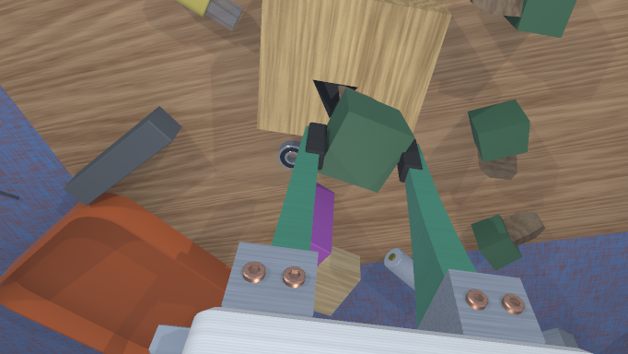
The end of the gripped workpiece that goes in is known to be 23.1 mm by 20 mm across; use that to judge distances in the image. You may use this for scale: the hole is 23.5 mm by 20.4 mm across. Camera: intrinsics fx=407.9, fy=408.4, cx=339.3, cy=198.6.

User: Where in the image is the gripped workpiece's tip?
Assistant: (353, 98)
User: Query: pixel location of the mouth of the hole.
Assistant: (333, 95)
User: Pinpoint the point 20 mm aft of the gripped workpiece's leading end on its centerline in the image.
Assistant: (358, 121)
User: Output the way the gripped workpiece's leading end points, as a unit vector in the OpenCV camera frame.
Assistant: [-0.07, -0.66, 0.75]
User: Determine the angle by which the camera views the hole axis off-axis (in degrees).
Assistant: 26
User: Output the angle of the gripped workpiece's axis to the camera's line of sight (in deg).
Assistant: 28
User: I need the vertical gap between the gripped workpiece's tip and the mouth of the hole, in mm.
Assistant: 27.0
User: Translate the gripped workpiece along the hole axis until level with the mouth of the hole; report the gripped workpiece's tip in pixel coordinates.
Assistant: (353, 74)
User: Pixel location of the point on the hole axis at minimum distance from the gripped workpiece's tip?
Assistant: (331, 121)
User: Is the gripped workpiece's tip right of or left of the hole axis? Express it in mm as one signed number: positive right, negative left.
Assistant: 9.8
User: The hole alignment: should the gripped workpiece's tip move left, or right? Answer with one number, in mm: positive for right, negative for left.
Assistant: -9.8
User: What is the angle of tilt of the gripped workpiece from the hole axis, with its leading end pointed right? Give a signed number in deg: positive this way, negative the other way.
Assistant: -5
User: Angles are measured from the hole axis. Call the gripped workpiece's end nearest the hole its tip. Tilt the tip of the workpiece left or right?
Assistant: Right
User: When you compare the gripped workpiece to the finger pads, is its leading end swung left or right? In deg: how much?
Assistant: 5° left
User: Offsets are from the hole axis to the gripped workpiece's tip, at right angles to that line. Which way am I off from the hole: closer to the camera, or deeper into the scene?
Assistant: Closer to the camera.
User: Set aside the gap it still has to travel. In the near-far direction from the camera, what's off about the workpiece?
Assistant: It's too near the camera.
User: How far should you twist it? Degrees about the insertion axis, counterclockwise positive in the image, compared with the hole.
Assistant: +16
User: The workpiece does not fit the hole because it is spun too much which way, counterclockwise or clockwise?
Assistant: clockwise
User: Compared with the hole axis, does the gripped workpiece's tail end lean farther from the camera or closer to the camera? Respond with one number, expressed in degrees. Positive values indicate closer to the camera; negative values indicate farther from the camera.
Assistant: -1
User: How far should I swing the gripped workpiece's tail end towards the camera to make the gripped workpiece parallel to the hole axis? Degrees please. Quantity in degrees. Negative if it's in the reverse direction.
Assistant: 1
